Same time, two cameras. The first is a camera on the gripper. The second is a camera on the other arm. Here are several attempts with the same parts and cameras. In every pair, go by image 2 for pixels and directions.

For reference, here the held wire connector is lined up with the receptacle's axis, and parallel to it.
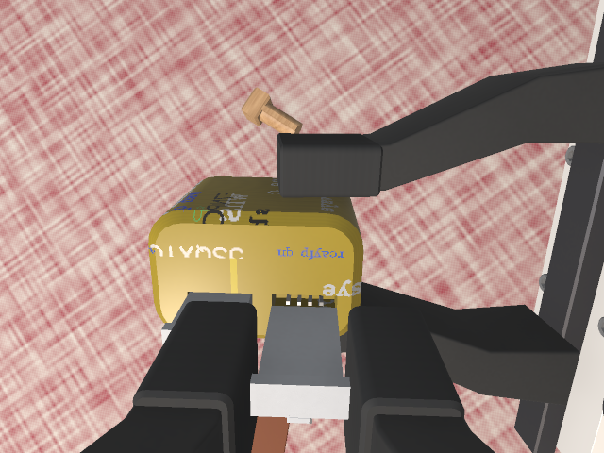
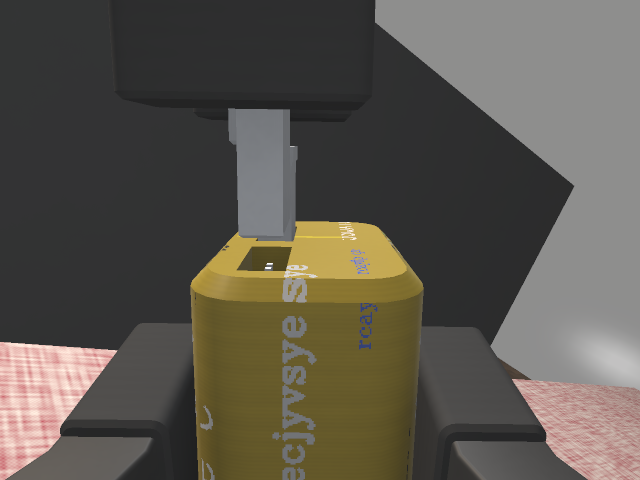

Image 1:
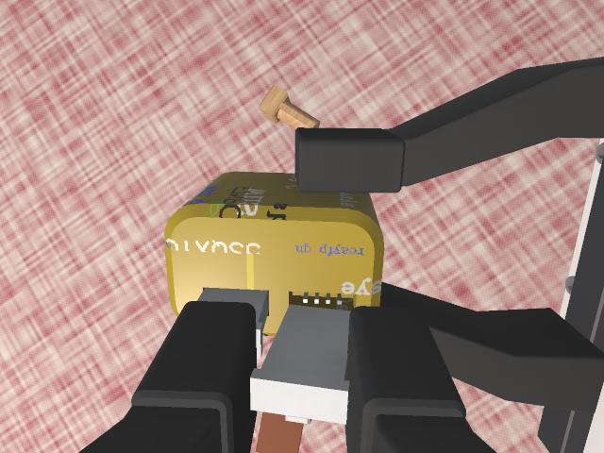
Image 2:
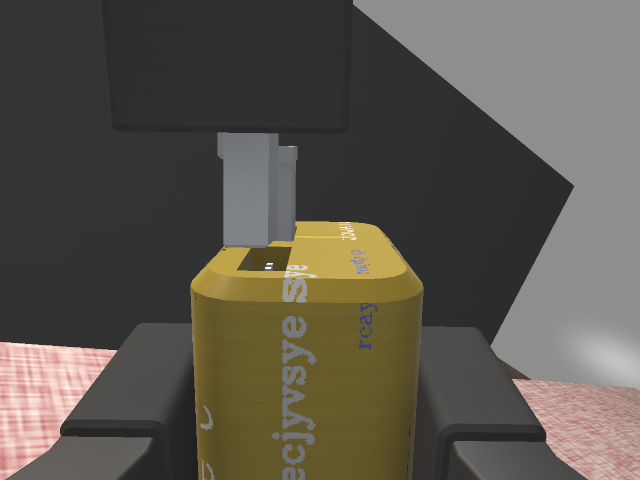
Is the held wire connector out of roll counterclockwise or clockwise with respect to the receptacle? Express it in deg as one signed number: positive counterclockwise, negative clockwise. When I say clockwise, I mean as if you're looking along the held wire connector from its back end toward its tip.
0
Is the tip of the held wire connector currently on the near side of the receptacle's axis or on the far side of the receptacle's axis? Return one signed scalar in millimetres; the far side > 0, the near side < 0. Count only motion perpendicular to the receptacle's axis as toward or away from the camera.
0
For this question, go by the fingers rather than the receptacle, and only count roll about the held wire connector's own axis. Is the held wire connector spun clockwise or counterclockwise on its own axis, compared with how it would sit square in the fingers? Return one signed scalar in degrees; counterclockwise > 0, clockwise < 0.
0
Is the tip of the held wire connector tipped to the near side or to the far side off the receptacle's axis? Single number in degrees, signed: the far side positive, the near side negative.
-7
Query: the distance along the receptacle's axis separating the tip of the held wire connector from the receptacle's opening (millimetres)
2 mm

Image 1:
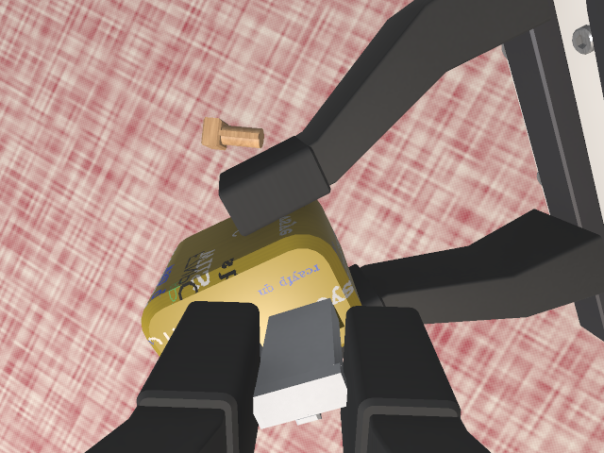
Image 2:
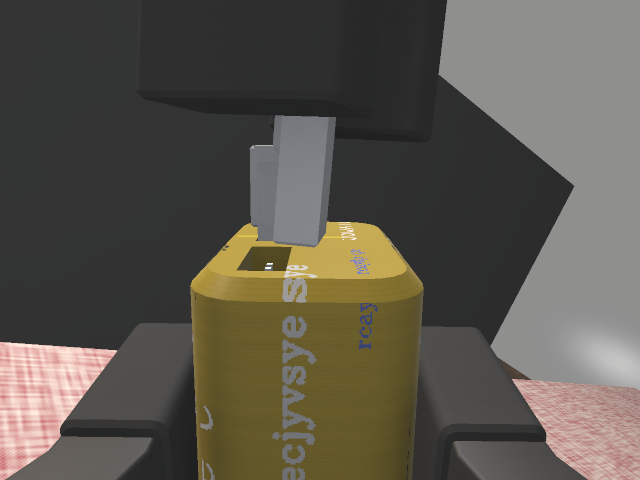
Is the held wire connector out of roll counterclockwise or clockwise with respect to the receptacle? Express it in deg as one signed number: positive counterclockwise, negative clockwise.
-5
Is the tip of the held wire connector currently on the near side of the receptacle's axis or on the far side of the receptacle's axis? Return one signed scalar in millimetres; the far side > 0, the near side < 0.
-1
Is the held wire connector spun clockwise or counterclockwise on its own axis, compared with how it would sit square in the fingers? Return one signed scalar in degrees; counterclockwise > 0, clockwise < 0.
21
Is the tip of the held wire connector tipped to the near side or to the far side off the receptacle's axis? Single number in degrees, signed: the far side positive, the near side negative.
-3
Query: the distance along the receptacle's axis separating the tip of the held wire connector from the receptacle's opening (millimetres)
2 mm

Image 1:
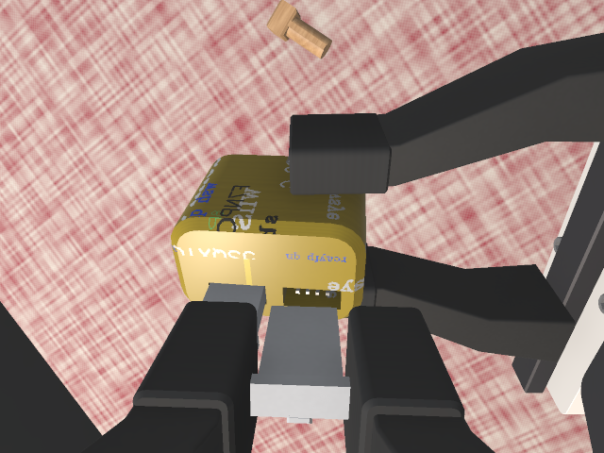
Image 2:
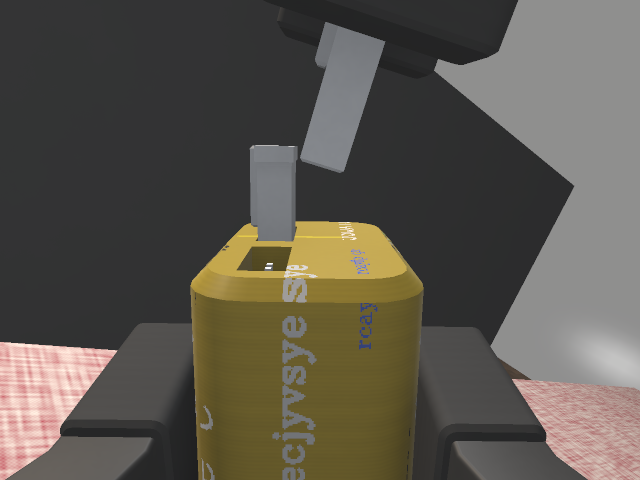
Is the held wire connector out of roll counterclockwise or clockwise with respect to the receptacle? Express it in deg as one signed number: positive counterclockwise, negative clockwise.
-1
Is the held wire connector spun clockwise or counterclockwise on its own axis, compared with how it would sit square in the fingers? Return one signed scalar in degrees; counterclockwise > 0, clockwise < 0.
0
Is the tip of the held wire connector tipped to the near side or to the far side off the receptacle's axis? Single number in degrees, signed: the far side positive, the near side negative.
6
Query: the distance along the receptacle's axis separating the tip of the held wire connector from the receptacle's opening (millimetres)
11 mm
